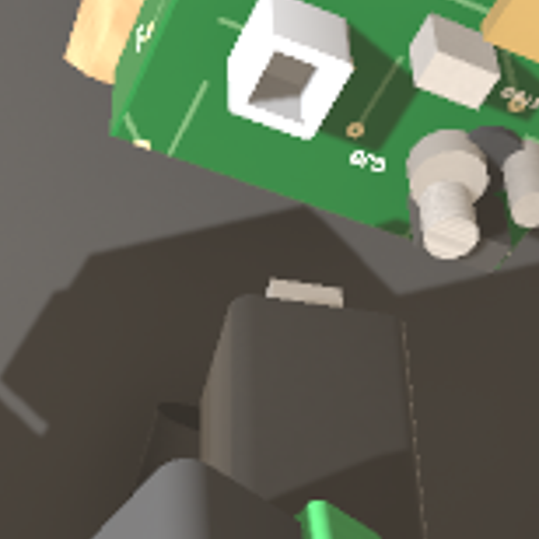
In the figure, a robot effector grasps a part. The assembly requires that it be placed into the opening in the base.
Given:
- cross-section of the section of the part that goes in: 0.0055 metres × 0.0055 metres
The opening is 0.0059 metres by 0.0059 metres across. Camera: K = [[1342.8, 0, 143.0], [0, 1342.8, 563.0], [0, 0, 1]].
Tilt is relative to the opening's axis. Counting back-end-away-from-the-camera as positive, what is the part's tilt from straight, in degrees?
2 degrees
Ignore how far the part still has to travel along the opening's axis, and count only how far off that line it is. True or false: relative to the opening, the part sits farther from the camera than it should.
True
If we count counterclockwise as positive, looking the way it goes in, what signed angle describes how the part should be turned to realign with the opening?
-12°
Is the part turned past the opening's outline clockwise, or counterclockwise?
counterclockwise
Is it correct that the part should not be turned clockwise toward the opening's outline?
No
